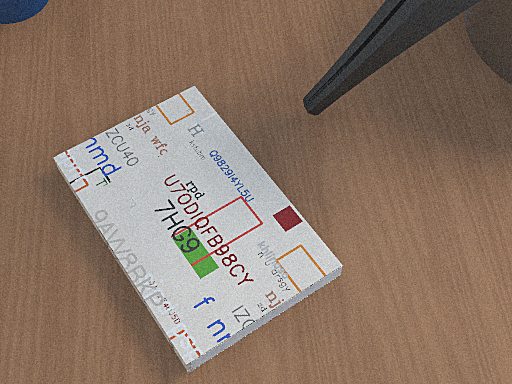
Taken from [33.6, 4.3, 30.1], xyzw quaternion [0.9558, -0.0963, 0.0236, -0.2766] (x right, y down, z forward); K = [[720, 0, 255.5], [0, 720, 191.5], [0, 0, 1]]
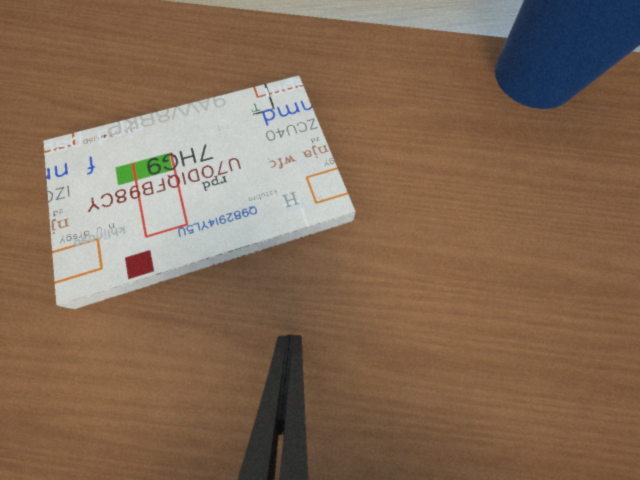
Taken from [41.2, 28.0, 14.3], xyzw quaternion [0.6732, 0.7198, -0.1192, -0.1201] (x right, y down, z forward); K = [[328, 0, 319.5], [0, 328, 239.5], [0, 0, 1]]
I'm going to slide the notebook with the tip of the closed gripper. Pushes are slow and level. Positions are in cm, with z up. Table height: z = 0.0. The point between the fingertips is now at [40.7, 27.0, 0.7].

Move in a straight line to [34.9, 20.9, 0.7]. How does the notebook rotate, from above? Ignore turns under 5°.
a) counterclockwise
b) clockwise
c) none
b

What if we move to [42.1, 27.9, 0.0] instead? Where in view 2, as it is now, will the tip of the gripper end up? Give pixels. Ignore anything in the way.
[311, 379]
